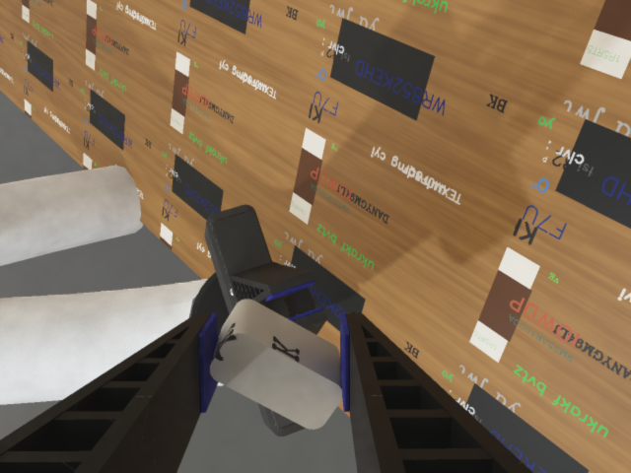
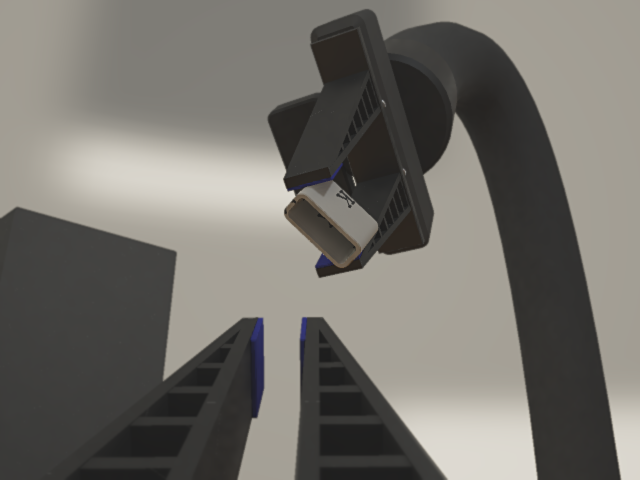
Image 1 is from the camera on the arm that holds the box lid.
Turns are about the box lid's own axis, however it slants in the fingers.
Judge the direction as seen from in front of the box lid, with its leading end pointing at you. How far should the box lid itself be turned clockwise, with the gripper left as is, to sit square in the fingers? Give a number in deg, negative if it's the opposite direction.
32
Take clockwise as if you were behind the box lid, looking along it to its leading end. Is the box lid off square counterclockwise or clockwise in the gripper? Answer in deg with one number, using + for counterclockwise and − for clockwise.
-32
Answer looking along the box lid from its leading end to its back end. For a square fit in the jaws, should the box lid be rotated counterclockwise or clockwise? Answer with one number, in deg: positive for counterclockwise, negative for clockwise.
-32
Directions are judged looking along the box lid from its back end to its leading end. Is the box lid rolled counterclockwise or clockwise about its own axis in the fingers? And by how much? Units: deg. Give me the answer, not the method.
Clockwise, 32 deg
